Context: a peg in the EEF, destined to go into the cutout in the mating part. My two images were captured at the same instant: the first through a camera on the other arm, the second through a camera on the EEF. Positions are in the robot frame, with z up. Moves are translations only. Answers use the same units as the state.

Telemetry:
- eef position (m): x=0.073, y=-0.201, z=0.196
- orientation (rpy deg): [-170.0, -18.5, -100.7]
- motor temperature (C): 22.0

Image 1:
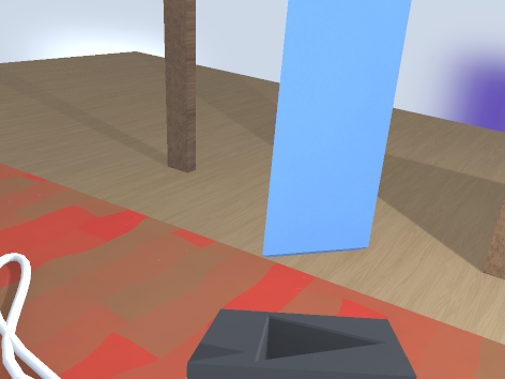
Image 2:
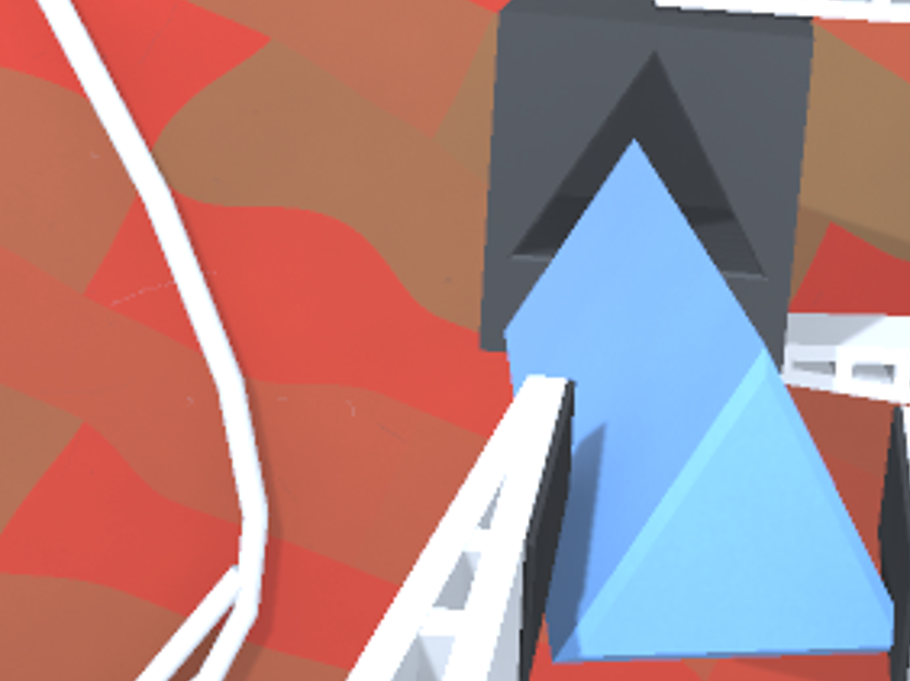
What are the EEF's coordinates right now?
x=0.073, y=-0.201, z=0.196

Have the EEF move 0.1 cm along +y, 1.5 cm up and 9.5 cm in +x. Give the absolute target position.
x=0.168, y=-0.200, z=0.211

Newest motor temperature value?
22.0 C
